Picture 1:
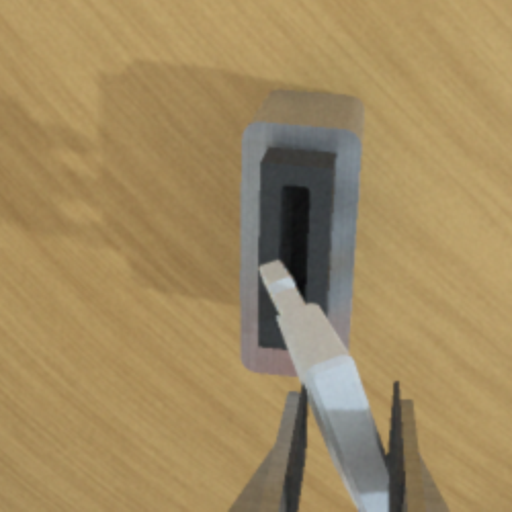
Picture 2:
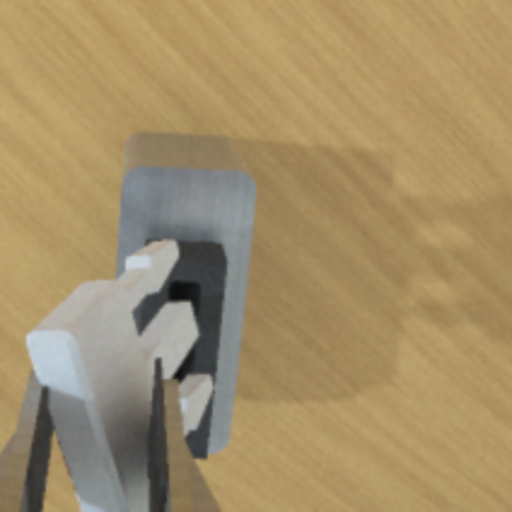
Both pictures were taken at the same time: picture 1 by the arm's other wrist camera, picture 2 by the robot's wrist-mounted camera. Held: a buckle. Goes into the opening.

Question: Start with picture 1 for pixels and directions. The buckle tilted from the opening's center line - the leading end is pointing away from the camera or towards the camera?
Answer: away

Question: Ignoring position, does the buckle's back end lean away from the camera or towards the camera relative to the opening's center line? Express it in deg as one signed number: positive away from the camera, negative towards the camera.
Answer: -7

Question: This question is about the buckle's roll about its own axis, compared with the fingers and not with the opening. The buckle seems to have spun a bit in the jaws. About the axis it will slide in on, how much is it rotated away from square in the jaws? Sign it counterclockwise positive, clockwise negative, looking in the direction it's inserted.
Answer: 18°

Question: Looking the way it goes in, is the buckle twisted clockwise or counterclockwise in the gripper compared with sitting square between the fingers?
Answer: It's twisted counterclockwise in the gripper.

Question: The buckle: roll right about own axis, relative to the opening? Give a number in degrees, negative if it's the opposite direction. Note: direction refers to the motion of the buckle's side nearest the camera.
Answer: -18

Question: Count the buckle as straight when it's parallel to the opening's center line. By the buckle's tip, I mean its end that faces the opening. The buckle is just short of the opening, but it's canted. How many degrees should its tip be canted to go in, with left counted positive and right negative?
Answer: -19°

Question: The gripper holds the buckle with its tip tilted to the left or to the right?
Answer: The tip is tilted to the left.

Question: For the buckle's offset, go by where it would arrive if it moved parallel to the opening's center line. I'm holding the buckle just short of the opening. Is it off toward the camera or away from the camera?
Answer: It's off away from the camera.

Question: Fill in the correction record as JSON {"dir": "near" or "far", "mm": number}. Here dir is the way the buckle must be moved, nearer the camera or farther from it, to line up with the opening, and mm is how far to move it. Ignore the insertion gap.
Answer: {"dir": "near", "mm": 13}
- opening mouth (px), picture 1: (292, 264)
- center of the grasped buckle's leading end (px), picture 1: (290, 324)
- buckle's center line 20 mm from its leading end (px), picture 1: (315, 371)
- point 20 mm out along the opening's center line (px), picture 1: (281, 309)
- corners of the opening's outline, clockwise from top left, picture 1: (280, 184), (310, 186), (304, 336), (277, 333)
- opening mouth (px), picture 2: (178, 365)
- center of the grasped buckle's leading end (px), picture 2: (182, 318)
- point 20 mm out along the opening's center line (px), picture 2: (184, 416)
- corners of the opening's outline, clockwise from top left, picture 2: (169, 280), (202, 281), (186, 441), (155, 440)
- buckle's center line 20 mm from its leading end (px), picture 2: (146, 368)
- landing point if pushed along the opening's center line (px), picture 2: (181, 308)
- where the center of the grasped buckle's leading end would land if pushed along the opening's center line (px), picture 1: (293, 313)
